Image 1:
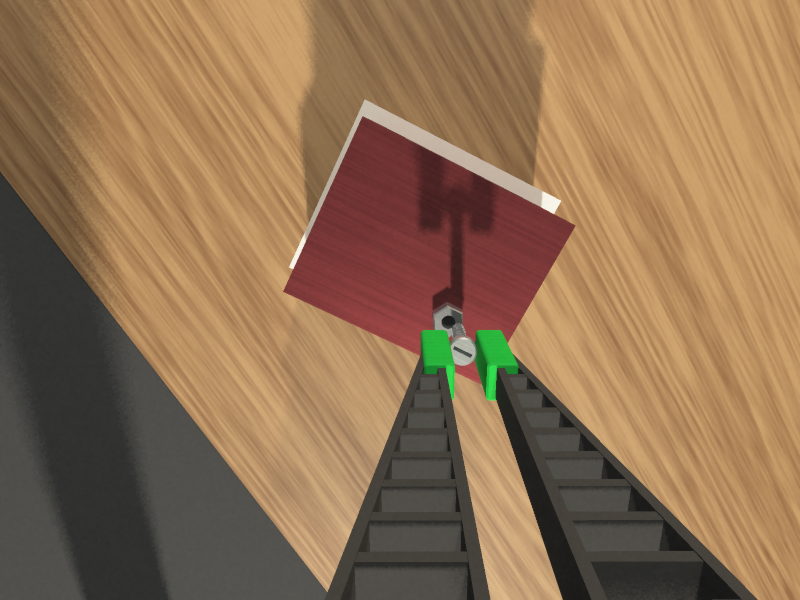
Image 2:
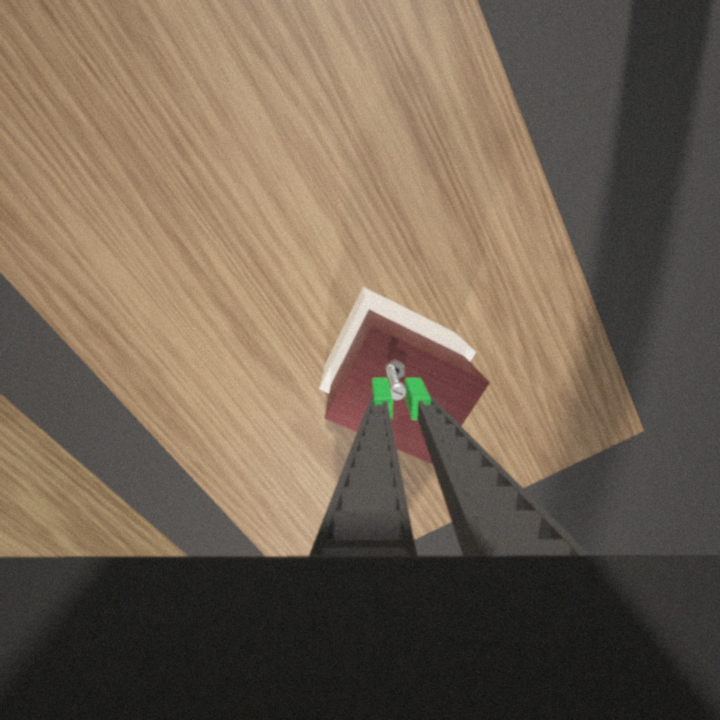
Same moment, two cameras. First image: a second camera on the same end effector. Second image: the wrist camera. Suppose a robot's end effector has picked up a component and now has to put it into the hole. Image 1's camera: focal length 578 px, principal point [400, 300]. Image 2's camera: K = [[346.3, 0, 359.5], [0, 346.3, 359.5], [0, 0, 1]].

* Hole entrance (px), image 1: [448, 322]
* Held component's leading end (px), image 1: [458, 329]
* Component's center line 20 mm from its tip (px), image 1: [461, 347]
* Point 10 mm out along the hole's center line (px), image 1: [450, 333]
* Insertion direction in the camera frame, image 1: [0.01, -0.27, 0.96]
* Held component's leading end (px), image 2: [390, 368]
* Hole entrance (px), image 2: [395, 371]
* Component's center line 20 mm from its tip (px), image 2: [396, 387]
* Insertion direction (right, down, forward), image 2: [-0.01, -0.33, 0.95]
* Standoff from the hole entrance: 0.1 cm
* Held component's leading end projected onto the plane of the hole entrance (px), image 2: [390, 367]
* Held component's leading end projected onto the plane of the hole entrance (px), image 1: [457, 328]
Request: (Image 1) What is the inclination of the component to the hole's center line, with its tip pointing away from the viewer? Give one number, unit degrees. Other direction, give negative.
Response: +5
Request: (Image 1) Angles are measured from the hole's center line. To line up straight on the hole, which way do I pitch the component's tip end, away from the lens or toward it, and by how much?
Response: Toward the lens, 5°
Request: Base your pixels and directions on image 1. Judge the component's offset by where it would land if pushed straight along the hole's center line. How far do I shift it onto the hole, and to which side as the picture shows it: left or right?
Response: 2 mm to the left
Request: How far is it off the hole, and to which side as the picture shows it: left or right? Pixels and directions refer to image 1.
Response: 2 mm to the right
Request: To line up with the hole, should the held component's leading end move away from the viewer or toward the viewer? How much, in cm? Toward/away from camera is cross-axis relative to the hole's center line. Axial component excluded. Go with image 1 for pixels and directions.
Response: Toward, 0.3 cm
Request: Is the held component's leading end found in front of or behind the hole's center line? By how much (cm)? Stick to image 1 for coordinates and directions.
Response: Behind, 0.3 cm
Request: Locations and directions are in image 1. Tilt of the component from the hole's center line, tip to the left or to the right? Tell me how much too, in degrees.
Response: Right, 1°
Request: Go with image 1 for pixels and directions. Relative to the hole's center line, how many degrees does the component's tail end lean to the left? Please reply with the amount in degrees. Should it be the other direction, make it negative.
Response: +1
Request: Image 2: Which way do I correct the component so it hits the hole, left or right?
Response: right
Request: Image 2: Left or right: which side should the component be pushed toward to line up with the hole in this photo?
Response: right
